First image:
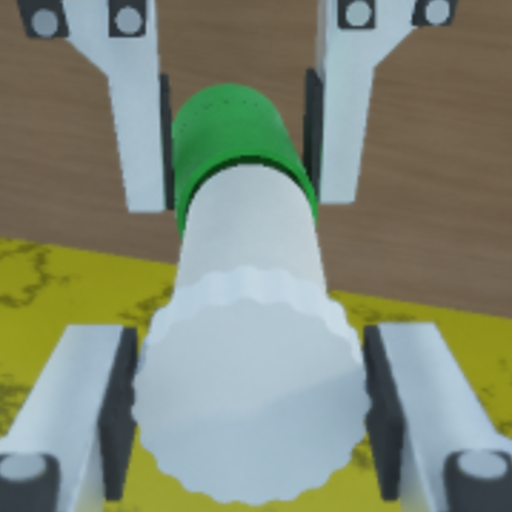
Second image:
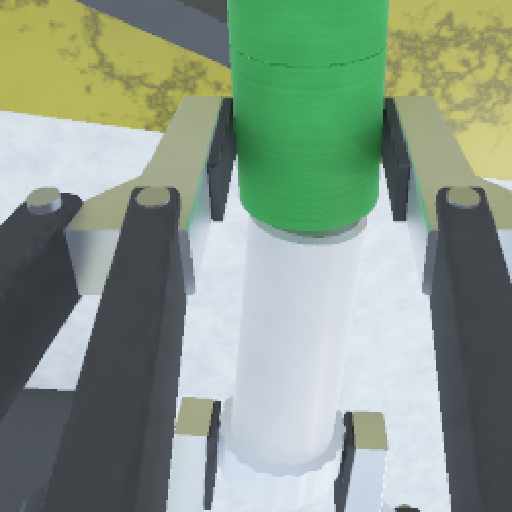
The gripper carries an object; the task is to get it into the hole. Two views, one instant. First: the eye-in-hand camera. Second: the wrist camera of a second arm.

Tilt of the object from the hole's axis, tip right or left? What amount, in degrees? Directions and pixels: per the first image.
4.9° right

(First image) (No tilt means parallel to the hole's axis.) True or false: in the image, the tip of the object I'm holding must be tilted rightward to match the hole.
False

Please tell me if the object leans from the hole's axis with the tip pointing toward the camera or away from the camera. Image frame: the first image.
Away

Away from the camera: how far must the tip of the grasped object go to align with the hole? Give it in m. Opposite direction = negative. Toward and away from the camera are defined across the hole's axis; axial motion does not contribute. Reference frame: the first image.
-0.0001
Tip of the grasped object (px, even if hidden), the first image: (249, 225)
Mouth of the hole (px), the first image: (247, 216)
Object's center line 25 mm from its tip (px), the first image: (250, 274)
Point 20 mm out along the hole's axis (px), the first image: (259, 259)
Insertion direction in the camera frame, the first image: [-0.09, -0.53, 0.84]
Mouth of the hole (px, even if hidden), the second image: (308, 191)
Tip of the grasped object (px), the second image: (308, 208)
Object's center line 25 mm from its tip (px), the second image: (296, 306)
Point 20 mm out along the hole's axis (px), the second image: (308, 269)
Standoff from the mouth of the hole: 0.0042 m
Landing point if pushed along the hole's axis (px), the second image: (308, 190)
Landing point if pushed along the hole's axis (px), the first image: (247, 217)
